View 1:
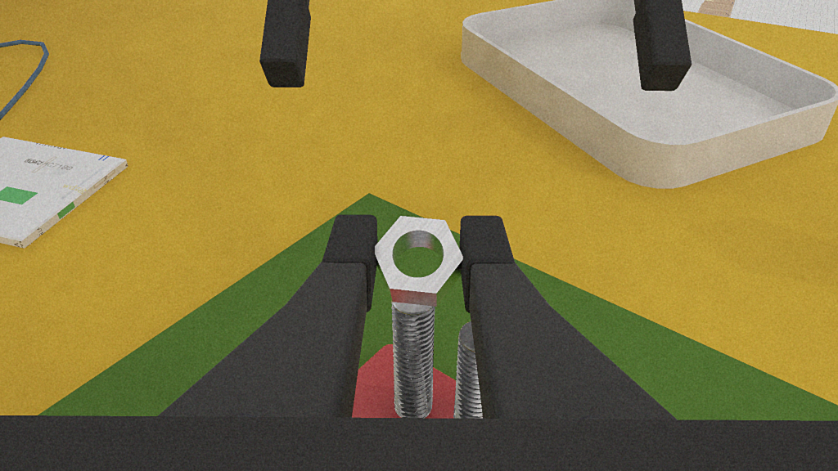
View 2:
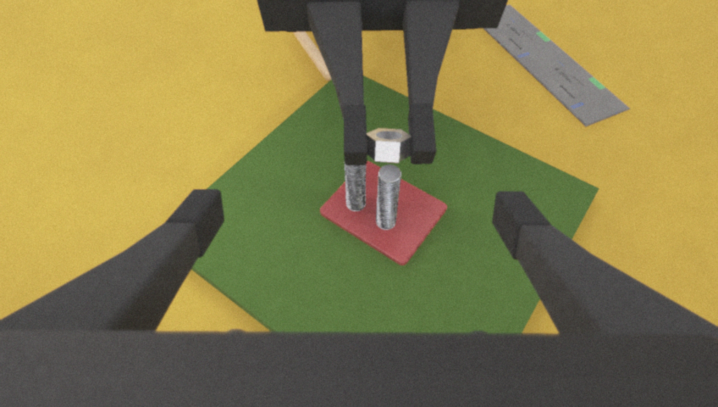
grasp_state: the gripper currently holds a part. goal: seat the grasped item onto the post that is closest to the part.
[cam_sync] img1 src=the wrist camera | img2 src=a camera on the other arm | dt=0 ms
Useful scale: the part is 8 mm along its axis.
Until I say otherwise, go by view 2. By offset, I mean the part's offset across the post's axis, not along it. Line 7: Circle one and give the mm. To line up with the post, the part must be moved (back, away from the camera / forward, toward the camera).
Forward, toward the camera, 1.3 mm

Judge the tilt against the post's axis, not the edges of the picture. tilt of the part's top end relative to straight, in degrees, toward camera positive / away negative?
-27.9°

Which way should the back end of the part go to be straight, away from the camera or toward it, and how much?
Toward the camera, 27.9 degrees.
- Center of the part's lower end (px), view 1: [419, 269]
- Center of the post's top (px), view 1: [413, 298]
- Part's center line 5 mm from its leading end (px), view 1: [418, 260]
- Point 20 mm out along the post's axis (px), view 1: [413, 227]
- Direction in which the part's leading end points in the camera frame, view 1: [0.03, 0.42, 0.91]
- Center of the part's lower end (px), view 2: [387, 155]
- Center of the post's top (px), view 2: [389, 172]
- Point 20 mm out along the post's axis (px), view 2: [392, 140]
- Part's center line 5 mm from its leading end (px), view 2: [388, 143]
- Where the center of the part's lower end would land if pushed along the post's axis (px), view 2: [386, 170]
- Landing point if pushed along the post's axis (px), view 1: [419, 302]
